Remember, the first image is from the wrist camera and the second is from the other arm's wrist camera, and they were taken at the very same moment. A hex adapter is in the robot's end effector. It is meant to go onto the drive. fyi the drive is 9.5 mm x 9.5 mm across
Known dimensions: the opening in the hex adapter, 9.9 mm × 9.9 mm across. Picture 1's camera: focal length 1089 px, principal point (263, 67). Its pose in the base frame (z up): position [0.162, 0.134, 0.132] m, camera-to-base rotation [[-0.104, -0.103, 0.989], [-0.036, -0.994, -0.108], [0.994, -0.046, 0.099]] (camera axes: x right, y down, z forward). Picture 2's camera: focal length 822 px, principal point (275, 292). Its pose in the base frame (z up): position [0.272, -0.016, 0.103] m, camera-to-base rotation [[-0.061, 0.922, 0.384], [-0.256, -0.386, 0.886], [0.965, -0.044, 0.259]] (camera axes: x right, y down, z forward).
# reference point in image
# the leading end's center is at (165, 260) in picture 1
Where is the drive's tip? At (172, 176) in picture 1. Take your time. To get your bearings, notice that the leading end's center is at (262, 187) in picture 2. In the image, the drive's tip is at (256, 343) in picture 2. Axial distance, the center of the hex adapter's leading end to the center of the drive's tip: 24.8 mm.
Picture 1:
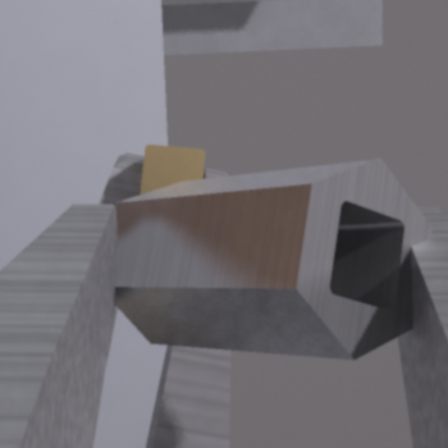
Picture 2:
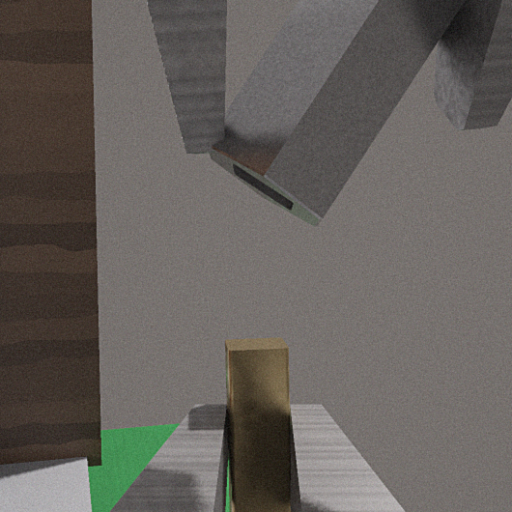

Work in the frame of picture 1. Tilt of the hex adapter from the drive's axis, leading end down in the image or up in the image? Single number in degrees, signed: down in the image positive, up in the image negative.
1
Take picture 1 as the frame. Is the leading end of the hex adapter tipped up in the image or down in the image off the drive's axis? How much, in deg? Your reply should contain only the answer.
Down, 1°
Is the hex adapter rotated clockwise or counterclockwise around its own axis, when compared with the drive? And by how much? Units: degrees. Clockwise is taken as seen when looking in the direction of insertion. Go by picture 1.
Clockwise, 8°
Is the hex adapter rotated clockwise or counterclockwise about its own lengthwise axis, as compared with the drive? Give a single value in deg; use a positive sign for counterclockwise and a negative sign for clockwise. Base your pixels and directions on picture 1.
-8
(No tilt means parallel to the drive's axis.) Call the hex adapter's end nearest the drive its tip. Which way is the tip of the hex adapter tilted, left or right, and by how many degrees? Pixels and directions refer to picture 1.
Left, 35 degrees
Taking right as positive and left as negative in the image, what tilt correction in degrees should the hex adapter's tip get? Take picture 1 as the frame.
35°
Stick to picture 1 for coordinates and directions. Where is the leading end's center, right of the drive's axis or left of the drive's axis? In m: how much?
Left, 0.0008 m
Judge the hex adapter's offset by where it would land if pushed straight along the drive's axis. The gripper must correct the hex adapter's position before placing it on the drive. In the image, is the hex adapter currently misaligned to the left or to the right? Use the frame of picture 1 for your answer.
To the left
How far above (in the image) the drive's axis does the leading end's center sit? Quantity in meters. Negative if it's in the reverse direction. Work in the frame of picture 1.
-0.0130
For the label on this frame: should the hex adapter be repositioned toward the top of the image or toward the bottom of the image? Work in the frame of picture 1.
Top
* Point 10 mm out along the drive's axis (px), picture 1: (172, 171)
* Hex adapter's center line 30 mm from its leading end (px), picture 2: (378, 11)
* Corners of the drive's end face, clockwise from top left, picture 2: (224, 339), (281, 337), (289, 348), (228, 350)
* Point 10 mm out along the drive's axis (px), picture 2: (254, 281)
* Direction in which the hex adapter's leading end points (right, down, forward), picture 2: [-0.55, 0.84, -0.02]
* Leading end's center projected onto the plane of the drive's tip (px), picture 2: (266, 360)
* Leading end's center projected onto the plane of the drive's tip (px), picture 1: (166, 260)
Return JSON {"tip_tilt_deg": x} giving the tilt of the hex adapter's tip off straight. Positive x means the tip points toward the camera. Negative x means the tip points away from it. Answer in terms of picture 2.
{"tip_tilt_deg": 8}
